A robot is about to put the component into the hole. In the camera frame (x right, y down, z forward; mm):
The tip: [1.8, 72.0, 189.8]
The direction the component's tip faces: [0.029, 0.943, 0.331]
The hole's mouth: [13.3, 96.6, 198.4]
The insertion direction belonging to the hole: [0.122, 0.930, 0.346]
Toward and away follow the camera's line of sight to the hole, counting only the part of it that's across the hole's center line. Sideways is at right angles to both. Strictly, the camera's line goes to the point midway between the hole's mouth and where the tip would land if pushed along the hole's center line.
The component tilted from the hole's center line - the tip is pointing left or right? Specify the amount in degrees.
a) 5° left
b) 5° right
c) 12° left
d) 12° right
a

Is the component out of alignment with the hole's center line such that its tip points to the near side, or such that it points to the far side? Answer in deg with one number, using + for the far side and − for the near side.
-1

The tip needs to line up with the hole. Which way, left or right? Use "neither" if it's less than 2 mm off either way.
Right

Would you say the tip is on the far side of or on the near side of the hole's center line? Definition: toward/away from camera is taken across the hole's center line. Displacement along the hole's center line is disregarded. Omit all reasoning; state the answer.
Far side
